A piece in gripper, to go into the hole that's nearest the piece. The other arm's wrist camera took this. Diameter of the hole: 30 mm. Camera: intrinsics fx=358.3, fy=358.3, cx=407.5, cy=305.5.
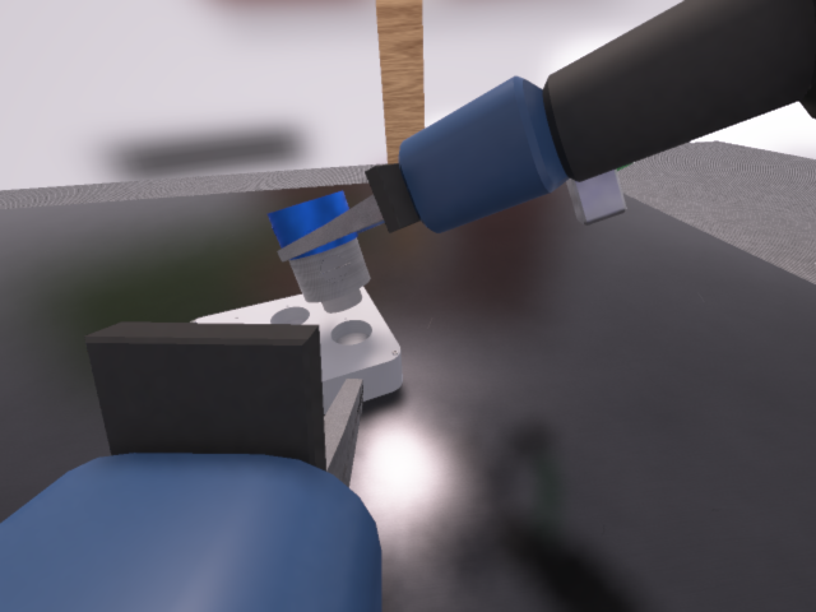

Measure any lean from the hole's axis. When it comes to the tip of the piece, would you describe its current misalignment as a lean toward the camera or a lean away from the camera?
Toward
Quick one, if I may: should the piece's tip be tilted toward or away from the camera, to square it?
Away
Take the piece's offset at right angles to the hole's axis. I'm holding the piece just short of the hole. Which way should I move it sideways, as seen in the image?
Right.
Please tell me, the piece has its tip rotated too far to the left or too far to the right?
Too far to the right.
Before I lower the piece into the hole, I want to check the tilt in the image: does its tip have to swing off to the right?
No
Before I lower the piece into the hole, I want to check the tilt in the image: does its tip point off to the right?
Yes
